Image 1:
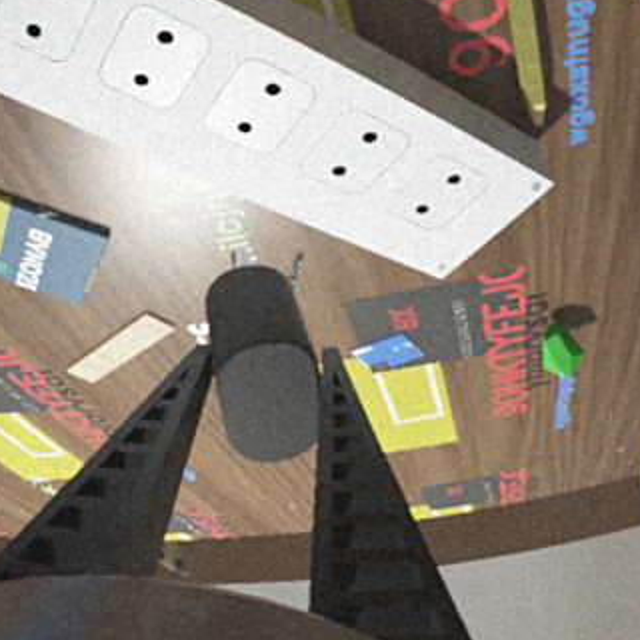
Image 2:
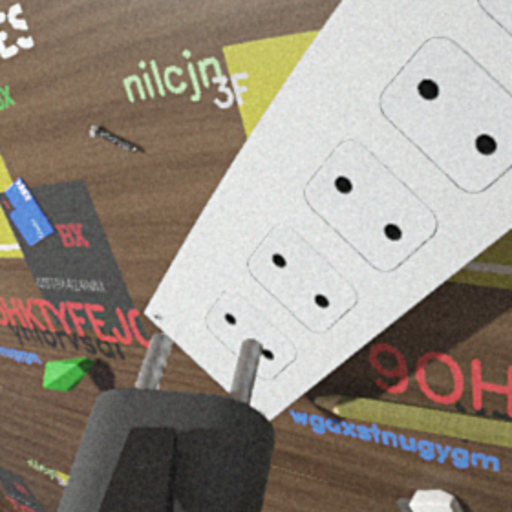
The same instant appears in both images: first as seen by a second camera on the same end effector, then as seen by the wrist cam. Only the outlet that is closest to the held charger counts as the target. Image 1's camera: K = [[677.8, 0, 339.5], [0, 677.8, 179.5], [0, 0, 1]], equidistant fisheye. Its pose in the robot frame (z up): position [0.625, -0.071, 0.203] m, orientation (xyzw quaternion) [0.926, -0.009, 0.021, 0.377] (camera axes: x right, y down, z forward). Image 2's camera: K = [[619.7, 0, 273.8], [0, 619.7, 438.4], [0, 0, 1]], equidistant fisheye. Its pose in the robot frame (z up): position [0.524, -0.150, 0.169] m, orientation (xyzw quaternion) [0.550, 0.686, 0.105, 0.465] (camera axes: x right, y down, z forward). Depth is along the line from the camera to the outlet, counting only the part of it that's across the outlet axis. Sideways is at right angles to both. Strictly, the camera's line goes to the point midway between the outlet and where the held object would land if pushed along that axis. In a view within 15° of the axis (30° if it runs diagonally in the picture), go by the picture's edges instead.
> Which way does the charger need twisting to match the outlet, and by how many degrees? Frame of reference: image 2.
Clockwise, 33.7°
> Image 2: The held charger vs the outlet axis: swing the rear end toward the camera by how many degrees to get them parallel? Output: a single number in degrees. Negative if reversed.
-3.8
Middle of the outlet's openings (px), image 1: [258, 108]
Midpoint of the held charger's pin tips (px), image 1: [243, 285]
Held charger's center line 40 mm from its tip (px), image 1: [265, 380]
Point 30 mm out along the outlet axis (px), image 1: [254, 170]
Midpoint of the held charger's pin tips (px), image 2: [207, 340]
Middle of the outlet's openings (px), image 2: [368, 208]
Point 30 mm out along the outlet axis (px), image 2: [316, 257]
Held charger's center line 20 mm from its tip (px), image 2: [183, 424]
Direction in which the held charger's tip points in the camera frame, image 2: [0.17, -0.86, 0.48]
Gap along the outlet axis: 70.2 mm
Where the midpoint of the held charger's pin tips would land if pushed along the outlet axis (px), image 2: [357, 200]
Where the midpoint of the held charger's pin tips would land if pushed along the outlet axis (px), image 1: [254, 116]
